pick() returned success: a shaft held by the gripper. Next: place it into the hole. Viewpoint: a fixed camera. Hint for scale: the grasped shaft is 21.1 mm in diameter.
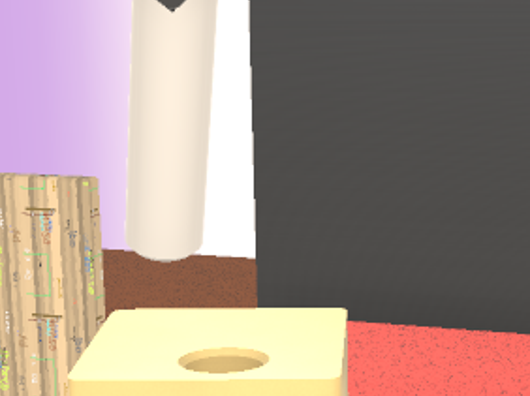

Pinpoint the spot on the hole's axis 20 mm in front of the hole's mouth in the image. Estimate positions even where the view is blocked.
(221, 289)
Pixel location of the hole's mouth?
(223, 360)
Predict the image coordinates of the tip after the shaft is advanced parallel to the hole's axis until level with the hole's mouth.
(168, 359)
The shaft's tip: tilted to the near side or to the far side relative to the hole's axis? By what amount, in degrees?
Far side, 20.1°
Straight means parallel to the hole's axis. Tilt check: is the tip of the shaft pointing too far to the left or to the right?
left
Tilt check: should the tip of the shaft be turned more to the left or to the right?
right
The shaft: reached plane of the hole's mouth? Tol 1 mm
No
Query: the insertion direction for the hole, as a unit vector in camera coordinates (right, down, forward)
[0.02, 0.98, 0.22]
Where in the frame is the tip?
(163, 244)
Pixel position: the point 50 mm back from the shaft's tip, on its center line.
(171, 77)
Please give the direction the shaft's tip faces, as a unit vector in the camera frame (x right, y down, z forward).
[-0.09, 0.84, 0.53]
